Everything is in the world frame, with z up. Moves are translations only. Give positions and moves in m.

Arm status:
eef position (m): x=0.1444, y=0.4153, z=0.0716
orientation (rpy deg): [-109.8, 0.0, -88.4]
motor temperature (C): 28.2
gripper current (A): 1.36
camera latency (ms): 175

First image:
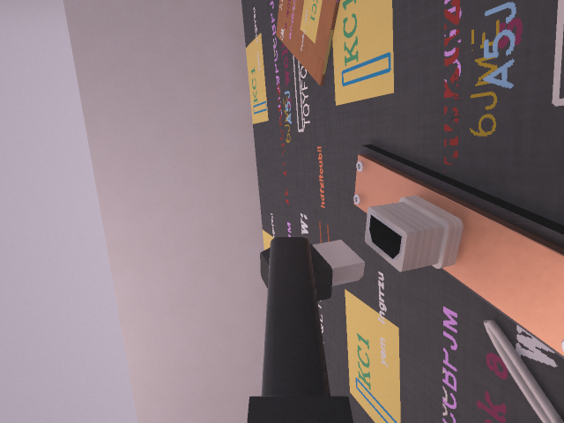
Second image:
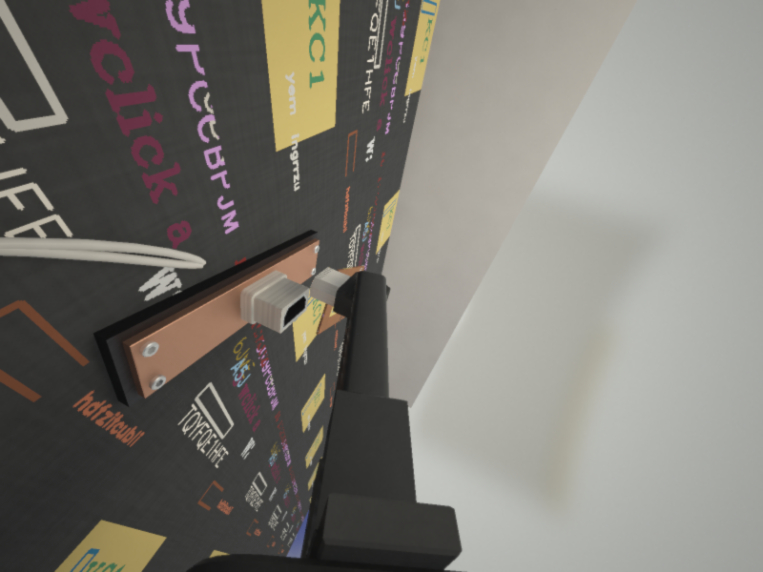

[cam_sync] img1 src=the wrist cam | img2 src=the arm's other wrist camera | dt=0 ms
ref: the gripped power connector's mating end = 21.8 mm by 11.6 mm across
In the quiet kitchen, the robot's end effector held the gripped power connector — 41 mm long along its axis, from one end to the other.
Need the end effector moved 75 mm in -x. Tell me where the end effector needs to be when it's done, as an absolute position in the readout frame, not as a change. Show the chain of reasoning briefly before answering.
Now at x=0.1444, y=0.4153, z=0.0716
Move by x=-0.0750, y=0.0000, z=0.0000
x: 0.1444 - 0.0750 = 0.0694
y: 0.4153 + 0.0000 = 0.4153
z: 0.0716 + 0.0000 = 0.0716
So: x=0.0694, y=0.4153, z=0.0716

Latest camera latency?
175 ms

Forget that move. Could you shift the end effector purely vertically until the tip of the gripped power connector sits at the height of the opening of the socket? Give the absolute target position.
x=0.1444, y=0.4153, z=0.0652
